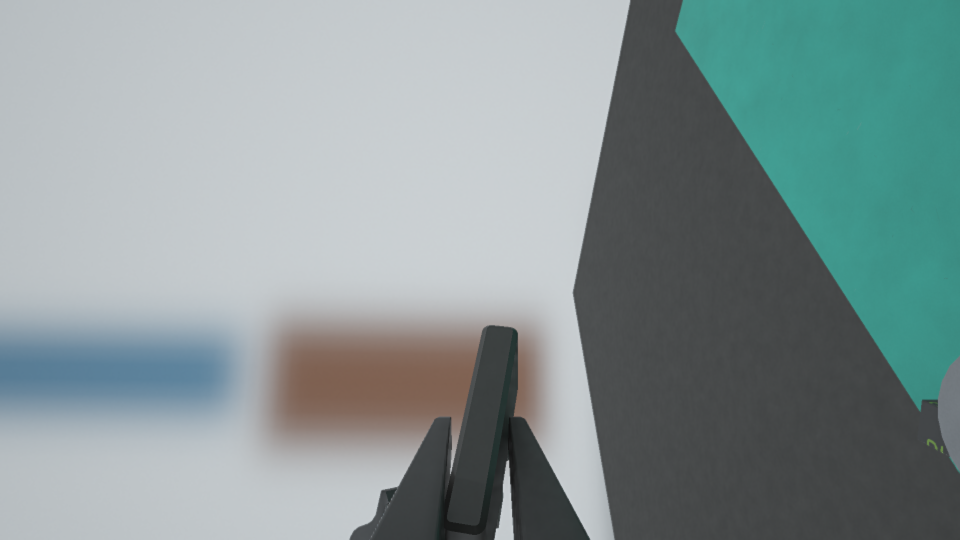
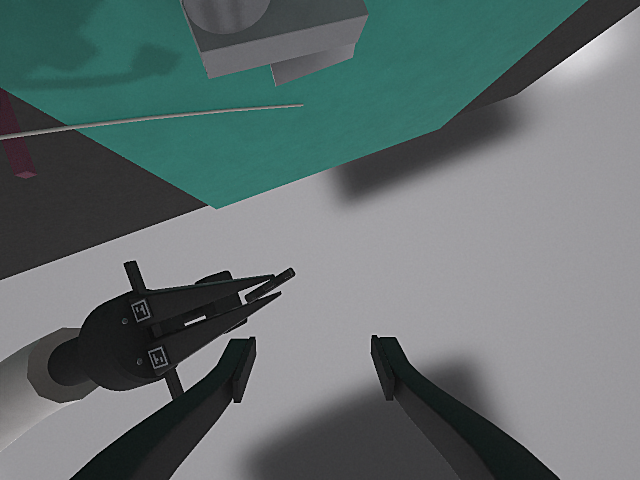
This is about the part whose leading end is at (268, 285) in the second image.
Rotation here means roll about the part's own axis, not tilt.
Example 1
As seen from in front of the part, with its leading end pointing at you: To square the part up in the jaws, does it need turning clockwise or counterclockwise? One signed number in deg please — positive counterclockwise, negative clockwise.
-10
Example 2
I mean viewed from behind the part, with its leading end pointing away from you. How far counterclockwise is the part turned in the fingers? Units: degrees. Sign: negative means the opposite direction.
-10
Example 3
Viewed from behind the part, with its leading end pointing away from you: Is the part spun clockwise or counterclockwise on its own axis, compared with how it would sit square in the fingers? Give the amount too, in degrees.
Clockwise, 10°
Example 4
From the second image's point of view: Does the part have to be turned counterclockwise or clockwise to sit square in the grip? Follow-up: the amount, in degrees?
Clockwise, 10°
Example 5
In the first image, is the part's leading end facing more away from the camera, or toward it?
Away
